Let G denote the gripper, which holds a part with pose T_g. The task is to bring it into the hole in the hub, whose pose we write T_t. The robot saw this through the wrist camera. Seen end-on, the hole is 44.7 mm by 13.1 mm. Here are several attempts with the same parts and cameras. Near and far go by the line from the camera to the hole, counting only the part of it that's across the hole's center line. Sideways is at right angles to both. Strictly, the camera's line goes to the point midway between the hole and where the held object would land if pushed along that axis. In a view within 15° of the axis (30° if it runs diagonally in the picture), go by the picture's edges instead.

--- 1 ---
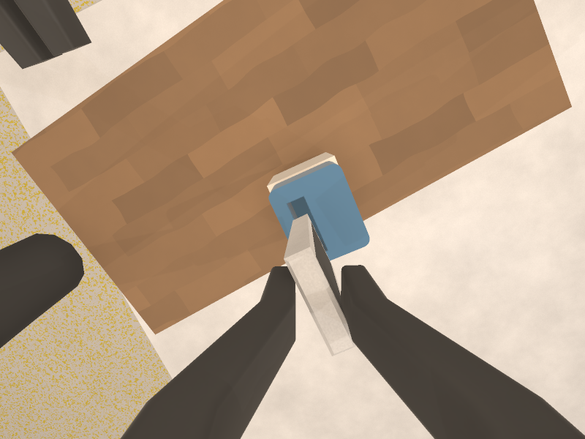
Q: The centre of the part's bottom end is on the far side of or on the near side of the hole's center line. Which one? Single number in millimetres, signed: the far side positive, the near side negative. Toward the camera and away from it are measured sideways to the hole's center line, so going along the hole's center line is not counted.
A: 8
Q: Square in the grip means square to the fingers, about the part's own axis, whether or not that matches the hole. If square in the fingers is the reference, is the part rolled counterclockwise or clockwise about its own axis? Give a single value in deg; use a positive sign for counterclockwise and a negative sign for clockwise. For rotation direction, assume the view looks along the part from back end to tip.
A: 24
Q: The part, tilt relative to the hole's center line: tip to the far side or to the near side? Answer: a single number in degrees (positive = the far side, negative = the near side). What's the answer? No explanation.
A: 6

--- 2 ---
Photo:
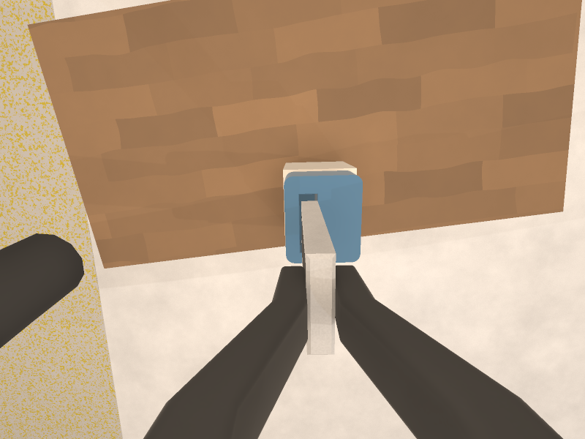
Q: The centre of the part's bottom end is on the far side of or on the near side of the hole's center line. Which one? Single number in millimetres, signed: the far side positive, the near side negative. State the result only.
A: 0
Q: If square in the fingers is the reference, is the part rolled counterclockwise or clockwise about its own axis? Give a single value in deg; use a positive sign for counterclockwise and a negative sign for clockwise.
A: 0
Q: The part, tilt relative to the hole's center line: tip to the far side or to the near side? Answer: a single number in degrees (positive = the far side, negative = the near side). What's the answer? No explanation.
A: 0

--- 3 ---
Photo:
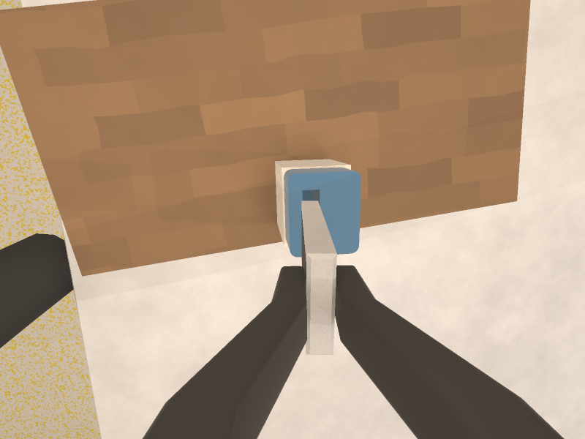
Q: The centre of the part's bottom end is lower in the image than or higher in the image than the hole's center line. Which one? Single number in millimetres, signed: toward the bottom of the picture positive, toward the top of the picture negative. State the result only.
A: 1
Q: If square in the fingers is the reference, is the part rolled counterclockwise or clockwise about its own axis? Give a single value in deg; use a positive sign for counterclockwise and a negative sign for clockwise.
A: -1

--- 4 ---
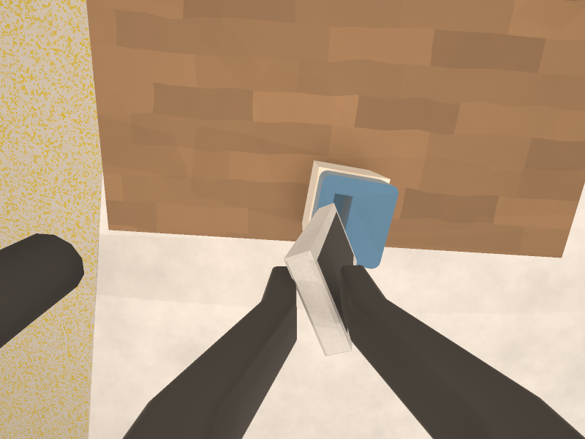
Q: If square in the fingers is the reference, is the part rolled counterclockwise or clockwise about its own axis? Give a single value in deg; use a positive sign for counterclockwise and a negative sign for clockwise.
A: 22
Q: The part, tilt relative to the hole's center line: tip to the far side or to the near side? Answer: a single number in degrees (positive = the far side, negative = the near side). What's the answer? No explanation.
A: 6

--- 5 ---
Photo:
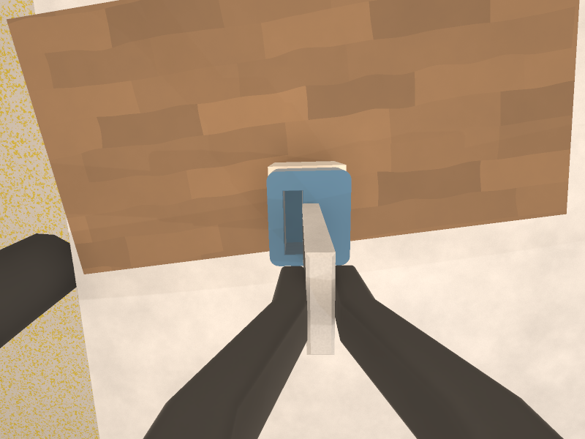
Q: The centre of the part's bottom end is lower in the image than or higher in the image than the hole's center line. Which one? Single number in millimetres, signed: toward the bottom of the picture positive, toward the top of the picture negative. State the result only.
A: 7
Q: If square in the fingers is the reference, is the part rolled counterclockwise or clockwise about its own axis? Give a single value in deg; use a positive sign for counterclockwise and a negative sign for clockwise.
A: 0
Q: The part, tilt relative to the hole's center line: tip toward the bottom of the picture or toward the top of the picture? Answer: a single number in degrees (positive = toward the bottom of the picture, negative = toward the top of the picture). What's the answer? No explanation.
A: -1

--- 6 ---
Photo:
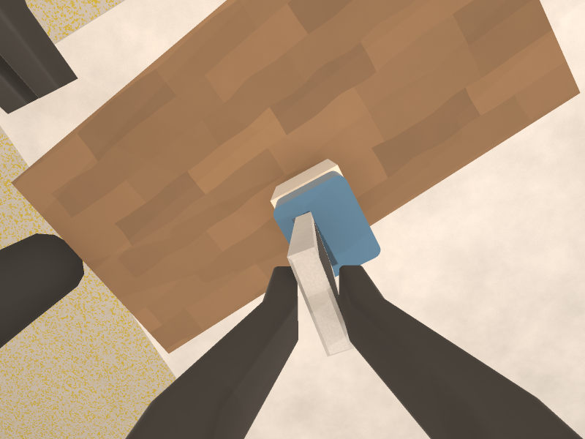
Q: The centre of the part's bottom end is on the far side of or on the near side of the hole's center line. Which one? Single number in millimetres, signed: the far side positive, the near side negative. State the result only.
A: -2
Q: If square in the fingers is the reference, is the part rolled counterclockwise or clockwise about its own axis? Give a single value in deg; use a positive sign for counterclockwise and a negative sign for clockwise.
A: 20
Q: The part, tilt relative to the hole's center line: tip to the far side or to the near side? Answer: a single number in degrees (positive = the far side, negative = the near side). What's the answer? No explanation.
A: 6

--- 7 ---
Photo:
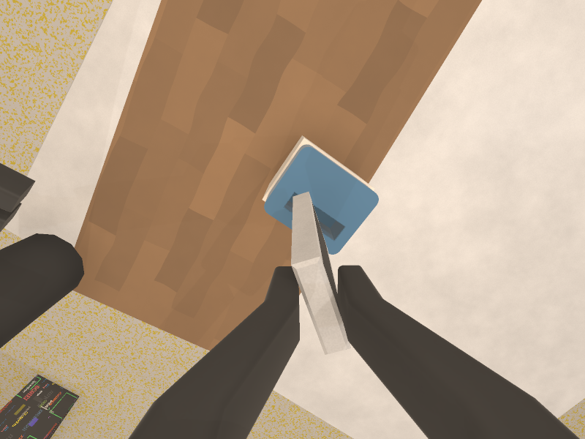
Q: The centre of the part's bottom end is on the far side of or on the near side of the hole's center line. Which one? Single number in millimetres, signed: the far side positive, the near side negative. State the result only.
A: -1
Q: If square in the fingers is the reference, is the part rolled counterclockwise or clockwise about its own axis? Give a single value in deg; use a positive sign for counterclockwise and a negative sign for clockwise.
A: 17
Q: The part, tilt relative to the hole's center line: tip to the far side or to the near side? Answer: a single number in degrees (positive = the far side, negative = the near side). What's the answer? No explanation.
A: -2

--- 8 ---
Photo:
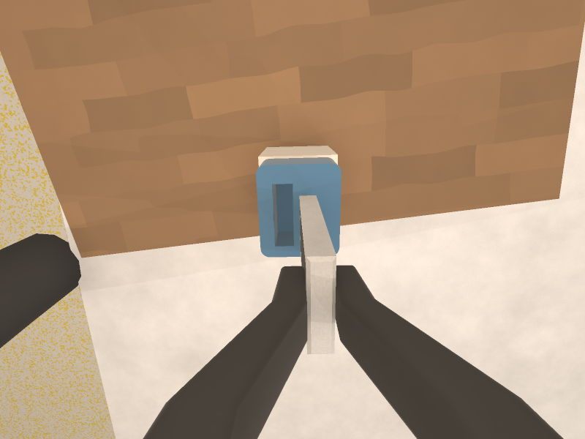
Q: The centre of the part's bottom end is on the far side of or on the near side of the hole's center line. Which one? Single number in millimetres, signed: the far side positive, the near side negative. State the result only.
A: 5
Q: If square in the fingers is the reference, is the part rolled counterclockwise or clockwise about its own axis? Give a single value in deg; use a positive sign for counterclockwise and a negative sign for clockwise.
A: 0
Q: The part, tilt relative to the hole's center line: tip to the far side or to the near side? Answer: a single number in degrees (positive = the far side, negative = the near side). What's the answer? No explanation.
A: 1
